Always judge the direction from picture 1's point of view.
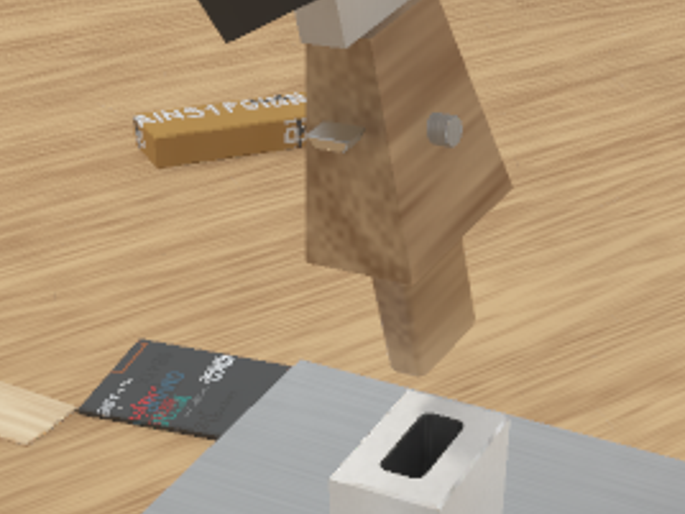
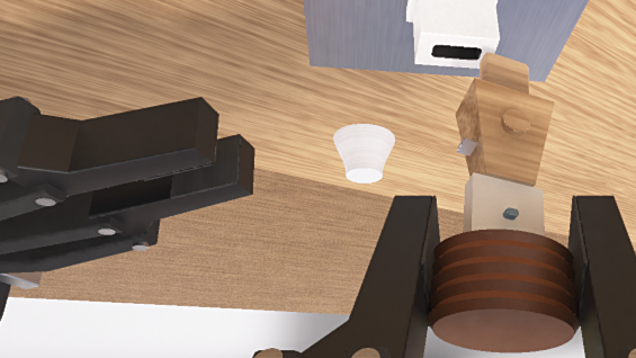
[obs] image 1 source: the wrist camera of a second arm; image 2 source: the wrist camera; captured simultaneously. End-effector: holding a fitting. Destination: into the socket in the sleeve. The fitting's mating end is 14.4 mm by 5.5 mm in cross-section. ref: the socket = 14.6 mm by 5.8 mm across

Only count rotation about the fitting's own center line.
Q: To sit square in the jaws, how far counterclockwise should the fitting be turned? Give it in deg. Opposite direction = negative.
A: 23
